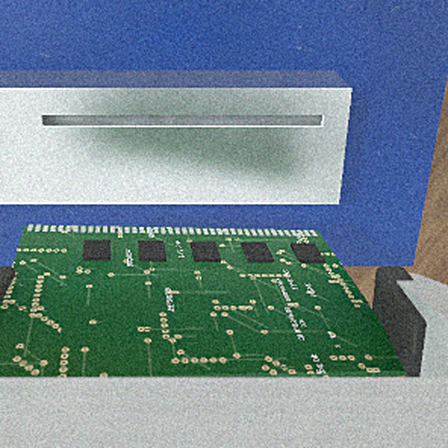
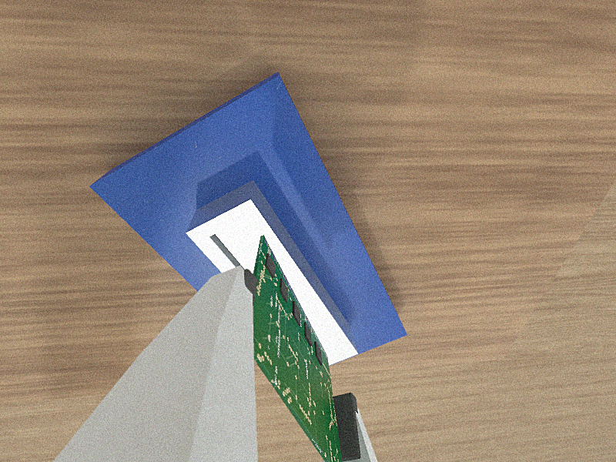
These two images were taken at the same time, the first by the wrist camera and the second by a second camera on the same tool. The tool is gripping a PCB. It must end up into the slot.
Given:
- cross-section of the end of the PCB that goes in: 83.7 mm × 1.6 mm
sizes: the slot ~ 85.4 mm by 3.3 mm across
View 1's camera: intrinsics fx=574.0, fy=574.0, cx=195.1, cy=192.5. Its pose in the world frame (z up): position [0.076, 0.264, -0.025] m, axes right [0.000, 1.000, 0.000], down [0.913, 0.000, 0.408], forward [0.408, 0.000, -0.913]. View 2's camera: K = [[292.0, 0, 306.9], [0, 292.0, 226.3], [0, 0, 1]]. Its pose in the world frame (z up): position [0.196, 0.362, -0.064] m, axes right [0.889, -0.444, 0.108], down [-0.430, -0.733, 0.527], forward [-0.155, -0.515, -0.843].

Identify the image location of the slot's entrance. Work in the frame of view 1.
[182, 120]

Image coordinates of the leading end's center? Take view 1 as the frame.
[177, 229]

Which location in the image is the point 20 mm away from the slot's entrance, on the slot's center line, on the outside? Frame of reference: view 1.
[180, 142]

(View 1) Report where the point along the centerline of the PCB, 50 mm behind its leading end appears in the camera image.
[201, 342]

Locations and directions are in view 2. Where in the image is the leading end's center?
[297, 302]

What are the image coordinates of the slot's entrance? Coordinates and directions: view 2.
[256, 287]

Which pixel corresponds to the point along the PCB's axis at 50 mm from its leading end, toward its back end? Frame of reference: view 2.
[301, 394]

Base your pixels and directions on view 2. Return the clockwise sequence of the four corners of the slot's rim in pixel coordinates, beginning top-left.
[210, 237], [215, 234], [292, 326], [288, 328]

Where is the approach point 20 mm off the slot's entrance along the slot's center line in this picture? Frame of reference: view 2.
[255, 313]

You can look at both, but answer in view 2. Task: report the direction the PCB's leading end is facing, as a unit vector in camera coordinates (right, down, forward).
[-0.05, -0.42, 0.90]

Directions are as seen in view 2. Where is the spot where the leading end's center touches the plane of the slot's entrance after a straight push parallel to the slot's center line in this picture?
[294, 271]

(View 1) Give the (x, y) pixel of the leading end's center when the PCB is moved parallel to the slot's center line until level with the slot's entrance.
[179, 195]

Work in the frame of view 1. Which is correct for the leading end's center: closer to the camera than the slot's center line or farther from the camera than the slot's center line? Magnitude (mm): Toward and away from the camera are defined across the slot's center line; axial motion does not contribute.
Farther, 25 mm

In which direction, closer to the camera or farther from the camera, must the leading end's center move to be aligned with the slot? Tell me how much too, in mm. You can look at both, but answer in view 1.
Closer, 25 mm

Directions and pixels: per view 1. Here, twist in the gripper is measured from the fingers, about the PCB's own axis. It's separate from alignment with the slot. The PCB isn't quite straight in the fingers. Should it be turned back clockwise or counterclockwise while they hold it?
It should be turned back counterclockwise, 5 degrees.

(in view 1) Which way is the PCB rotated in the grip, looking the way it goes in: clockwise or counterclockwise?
clockwise

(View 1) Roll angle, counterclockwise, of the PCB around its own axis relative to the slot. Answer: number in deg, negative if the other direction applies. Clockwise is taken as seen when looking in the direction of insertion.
-5

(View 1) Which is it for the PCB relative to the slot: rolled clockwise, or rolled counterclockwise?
Clockwise

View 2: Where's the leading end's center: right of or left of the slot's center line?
Right

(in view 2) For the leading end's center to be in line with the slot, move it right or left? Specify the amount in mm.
Left, 22 mm
